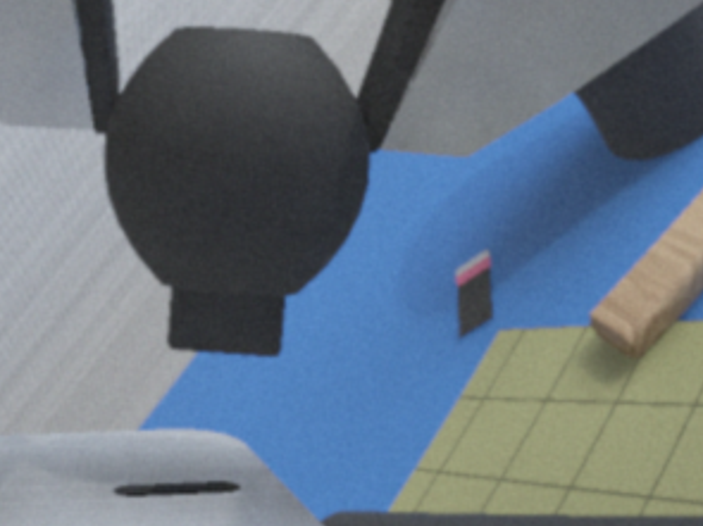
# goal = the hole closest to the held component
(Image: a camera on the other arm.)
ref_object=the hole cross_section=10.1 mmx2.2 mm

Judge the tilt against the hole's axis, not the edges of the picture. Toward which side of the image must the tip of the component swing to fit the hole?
Right
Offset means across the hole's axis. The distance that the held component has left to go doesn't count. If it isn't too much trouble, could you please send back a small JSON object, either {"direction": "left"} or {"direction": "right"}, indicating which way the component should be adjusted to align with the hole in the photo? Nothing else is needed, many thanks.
{"direction": "left"}
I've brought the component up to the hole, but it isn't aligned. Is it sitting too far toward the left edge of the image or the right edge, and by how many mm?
The right edge, 3.6 mm
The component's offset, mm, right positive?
3.6 mm
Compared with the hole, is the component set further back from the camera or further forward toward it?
Further back
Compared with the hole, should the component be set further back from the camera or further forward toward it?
Further forward
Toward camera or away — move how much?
1.9 mm toward the camera.
